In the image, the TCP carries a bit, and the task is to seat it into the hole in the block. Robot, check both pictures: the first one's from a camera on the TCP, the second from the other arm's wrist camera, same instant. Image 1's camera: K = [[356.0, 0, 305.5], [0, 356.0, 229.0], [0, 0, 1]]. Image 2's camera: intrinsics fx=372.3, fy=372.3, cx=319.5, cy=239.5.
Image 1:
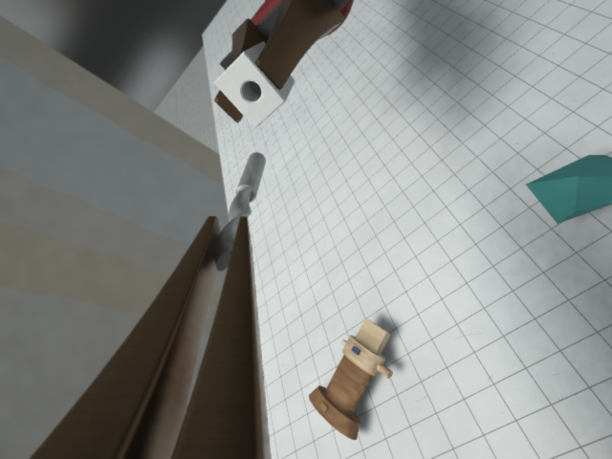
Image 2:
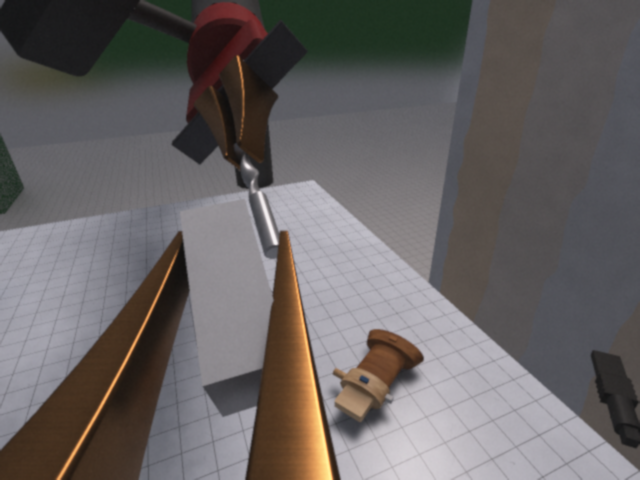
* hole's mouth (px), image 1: (251, 91)
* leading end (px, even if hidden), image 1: (257, 159)
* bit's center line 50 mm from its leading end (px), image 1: (237, 220)
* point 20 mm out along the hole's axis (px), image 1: (241, 102)
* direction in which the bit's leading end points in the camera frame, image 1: [0.02, -0.57, 0.82]
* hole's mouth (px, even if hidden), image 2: (218, 232)
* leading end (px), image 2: (274, 253)
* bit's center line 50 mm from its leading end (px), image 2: (249, 172)
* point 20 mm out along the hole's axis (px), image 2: (209, 189)
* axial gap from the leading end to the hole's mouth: 0.37 cm
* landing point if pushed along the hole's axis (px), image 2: (277, 261)
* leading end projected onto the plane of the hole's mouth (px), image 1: (258, 156)

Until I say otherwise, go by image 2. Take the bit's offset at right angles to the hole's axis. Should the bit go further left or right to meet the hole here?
left

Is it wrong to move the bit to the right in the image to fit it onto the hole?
Yes

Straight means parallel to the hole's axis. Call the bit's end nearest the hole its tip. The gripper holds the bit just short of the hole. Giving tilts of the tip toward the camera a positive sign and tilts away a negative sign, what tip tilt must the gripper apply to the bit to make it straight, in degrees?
-3.4°

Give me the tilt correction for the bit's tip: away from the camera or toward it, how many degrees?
Away from the camera, 3.4°

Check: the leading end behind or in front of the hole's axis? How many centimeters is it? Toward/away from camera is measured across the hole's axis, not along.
behind, 2.31 cm

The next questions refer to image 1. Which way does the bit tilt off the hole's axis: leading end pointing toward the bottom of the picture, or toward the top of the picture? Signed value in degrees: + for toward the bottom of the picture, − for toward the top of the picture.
-2.8

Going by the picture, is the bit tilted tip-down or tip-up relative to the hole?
tip-up
